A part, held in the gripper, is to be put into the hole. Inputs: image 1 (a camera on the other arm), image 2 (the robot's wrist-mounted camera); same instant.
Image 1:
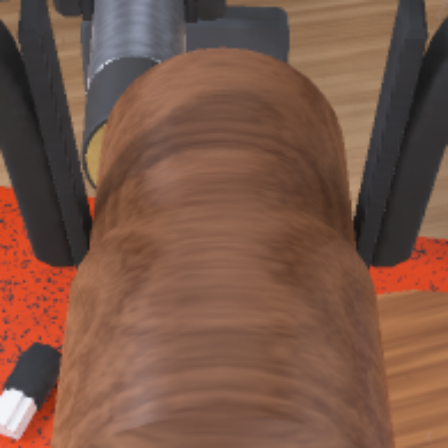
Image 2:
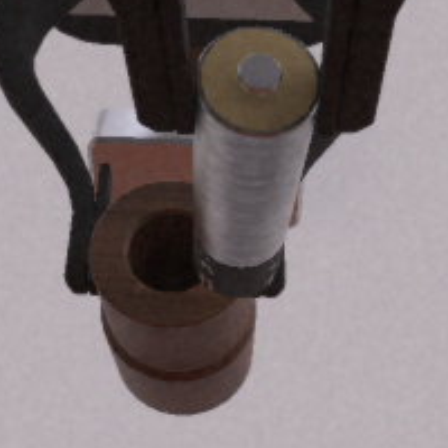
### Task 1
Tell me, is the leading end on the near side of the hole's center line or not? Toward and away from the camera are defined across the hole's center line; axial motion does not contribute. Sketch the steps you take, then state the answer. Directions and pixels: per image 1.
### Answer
Leading end at (135, 164), hole at (222, 167)
Gap along the axis ≈ 8.4 mm
Pushed straight in, it lands at (132, 206)
Its miss has a component of 45.6 px to the far side
Scale that way ≈ 6.86 px/mm
Offset = 45.6 / 6.86 = 6.6 mm
So: No
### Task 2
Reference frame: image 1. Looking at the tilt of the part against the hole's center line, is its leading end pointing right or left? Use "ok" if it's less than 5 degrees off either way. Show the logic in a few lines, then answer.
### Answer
Leading end at (135, 164)
30 mm back along its center line: (138, 46)
If it were straight, that would be at (145, 35)
The difference has a component of 6.9 px left
At about 6.65 px/mm, that's 6.9 / 6.65 = 1.0 mm
Its tail end leans asin(1.0 / 30) = 2° that way, so its leading end points right
So: ok
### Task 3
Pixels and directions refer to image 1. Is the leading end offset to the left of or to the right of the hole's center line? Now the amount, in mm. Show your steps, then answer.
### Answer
Leading end at (135, 164), hole at (222, 167)
Gap along the axis ≈ 8.4 mm
Pushed straight in, it lands at (132, 206)
Its miss has a component of 89.0 px left
Scale that way ≈ 8.03 px/mm
Offset = 89.0 / 8.03 = 11.1 mm
So: 11.1 mm left
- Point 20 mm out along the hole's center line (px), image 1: (222, 70)
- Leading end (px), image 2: (236, 259)
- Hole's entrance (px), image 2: (171, 250)
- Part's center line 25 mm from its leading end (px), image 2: (245, 187)
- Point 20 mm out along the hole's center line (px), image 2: (163, 192)
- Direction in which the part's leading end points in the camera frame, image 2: [-0.08, 0.27, 0.96]
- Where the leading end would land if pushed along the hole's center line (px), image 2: (235, 280)
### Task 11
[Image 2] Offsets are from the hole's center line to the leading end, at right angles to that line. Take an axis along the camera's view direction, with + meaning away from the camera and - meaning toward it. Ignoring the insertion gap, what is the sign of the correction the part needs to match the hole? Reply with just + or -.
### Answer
+
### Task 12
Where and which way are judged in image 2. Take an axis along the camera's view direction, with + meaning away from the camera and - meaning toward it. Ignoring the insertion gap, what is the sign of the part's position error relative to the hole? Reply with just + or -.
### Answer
-
